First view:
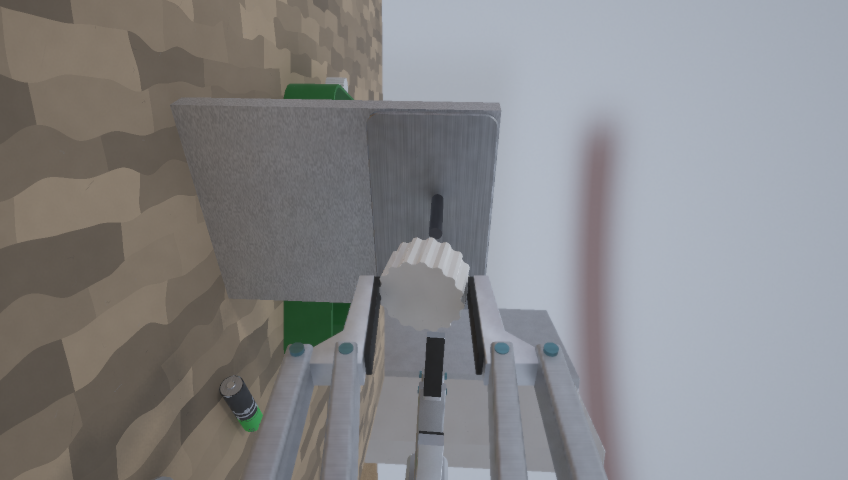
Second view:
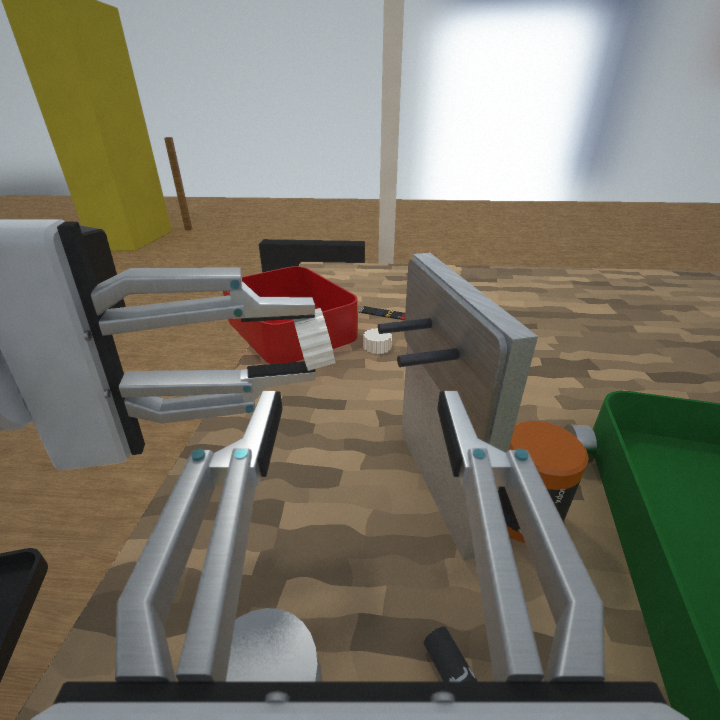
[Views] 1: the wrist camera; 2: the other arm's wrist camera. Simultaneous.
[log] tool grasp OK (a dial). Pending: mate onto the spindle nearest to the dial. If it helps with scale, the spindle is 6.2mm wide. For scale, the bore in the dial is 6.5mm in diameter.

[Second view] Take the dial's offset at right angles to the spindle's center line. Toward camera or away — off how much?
2.0 mm away from the camera.
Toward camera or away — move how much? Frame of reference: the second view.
2.0 mm toward the camera.
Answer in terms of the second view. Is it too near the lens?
No
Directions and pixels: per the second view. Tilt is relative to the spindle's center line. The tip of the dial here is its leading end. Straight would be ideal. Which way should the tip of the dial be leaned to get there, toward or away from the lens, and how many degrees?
Away from the lens, 5°
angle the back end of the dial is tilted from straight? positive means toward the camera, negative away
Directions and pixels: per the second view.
-5°
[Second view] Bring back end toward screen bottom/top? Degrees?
Toward screen top, 8°
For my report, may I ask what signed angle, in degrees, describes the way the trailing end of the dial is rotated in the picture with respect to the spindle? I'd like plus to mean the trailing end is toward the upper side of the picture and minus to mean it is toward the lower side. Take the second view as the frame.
-8°
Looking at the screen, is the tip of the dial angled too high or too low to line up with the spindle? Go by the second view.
Too high
